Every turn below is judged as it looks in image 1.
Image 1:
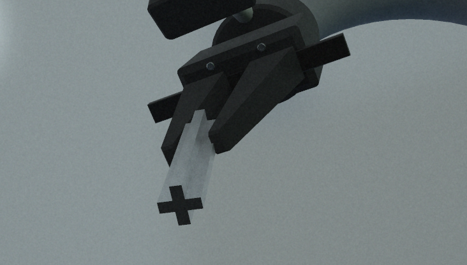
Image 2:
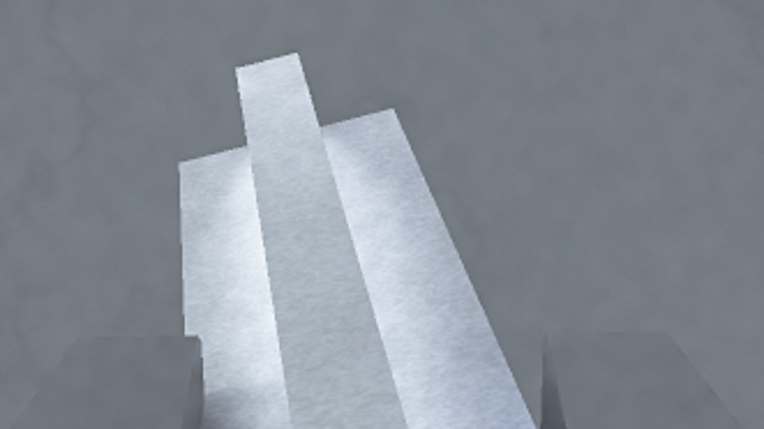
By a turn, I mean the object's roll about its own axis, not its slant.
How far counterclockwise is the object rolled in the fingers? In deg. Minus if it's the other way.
-13
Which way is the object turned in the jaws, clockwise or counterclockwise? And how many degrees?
clockwise, 13°
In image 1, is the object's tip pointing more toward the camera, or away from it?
toward
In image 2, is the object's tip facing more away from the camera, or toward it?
away
